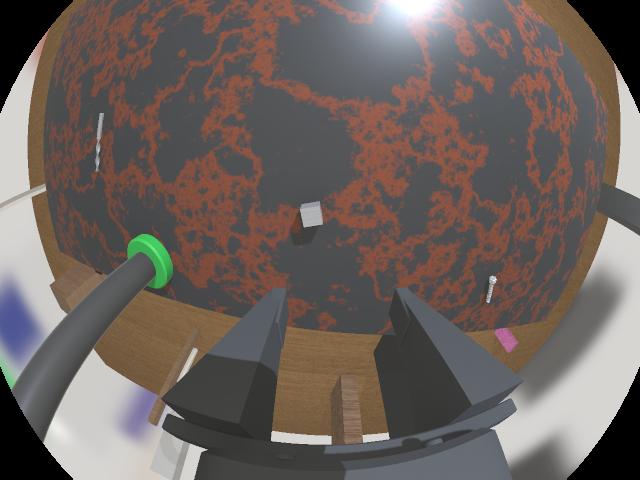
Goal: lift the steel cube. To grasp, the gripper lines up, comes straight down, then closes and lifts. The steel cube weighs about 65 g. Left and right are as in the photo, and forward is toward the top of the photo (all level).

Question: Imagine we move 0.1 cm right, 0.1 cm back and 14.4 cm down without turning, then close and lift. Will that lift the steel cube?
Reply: No

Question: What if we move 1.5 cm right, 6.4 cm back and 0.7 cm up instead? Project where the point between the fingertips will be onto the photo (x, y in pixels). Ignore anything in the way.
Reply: (357, 379)

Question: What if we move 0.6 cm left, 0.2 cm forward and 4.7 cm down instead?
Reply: (326, 252)

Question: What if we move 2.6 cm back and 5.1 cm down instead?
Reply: (333, 285)
